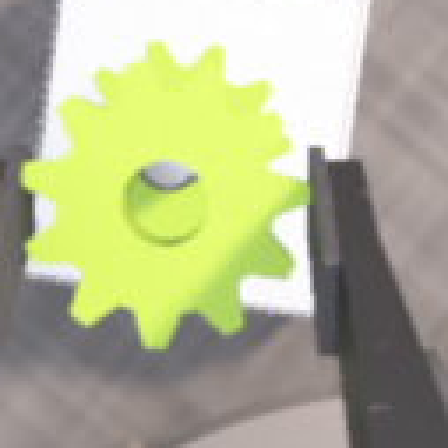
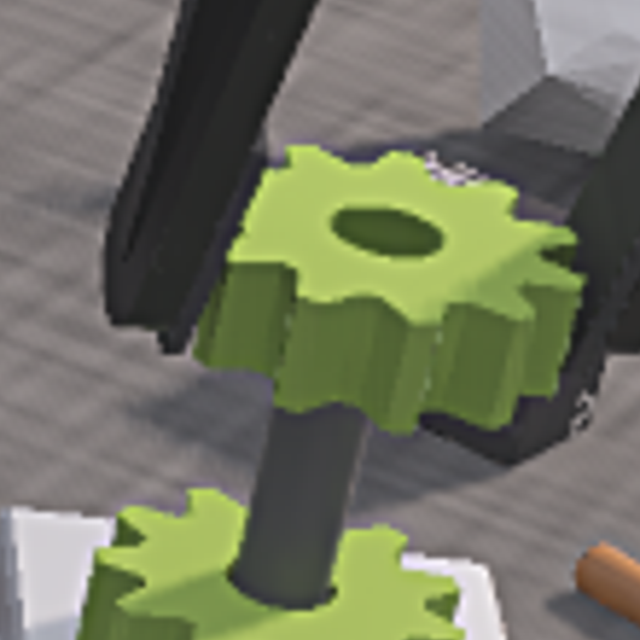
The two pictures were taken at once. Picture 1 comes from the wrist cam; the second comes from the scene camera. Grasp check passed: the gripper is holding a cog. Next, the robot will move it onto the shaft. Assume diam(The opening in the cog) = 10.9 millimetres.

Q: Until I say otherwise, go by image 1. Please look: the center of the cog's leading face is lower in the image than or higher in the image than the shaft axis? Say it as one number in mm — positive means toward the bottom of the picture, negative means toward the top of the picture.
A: 5.5
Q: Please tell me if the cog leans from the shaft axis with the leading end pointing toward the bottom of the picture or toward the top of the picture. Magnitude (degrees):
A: 0 degrees
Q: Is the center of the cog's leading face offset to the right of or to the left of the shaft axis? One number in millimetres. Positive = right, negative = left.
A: 0.1
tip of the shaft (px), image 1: (168, 157)
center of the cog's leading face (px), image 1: (169, 198)
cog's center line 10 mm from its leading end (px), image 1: (165, 203)
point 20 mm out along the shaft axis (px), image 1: (159, 162)
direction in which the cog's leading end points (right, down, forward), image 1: [0.00, -0.03, 1.00]
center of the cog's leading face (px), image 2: (361, 338)
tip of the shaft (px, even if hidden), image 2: (344, 313)
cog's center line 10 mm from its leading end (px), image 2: (383, 245)
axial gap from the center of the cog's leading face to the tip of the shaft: 0.3 mm
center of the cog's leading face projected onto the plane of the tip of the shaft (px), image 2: (360, 341)
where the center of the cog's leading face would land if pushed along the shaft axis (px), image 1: (169, 198)
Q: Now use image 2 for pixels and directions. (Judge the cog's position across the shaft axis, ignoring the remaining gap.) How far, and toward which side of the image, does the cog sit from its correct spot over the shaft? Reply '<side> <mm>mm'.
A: right 2.0mm
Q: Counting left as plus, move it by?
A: 2.0 mm
